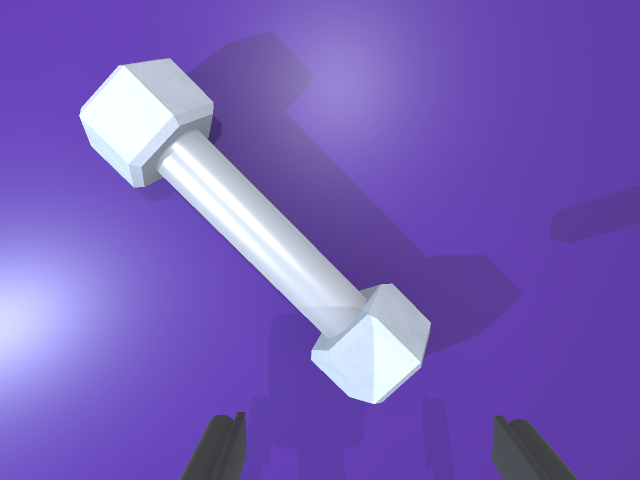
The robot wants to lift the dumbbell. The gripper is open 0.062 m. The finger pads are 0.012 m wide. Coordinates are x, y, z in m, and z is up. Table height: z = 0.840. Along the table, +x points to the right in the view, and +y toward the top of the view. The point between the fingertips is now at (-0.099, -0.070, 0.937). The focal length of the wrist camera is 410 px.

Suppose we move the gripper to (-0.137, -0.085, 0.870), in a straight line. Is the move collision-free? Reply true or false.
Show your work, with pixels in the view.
Path of the gripper's tip: (368, 435) to (262, 370)
Height above the table: 0.097 m to 0.030 m
After 0.064 m, a finger hits the dumbbell at (359, 365).
Answer: false
